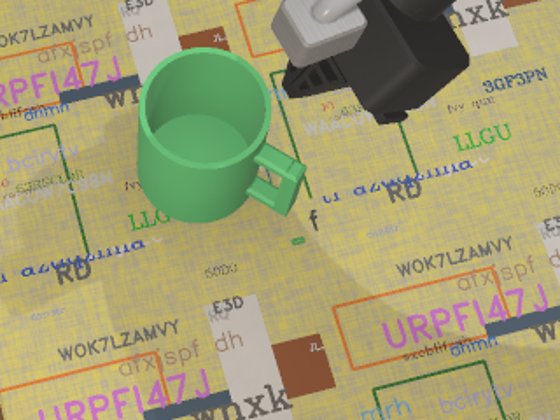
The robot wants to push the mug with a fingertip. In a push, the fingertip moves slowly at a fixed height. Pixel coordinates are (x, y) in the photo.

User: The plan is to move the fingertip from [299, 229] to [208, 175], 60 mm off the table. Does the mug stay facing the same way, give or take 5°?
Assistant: No.
